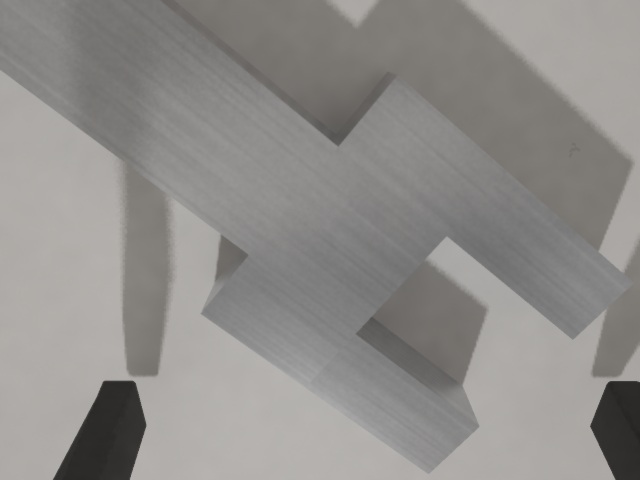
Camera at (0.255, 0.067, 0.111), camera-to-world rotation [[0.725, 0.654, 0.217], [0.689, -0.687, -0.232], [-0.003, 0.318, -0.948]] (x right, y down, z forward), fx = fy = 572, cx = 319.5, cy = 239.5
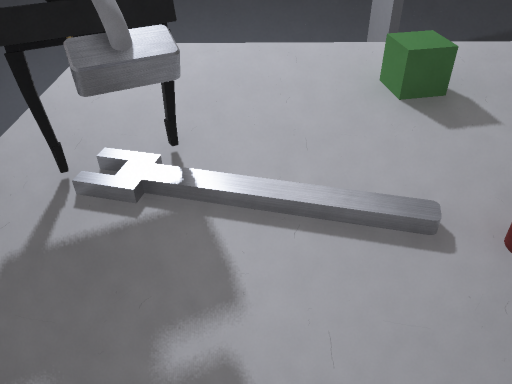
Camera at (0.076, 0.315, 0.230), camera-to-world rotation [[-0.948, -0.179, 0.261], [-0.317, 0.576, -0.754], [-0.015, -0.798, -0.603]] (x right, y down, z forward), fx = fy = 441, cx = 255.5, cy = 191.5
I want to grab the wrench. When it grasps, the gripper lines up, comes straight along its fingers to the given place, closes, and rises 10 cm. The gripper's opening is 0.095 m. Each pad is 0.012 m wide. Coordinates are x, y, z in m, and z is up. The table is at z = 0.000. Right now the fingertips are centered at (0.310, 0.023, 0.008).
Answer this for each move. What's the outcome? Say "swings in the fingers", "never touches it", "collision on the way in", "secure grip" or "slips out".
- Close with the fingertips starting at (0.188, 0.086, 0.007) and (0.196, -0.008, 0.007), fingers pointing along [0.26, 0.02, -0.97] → secure grip
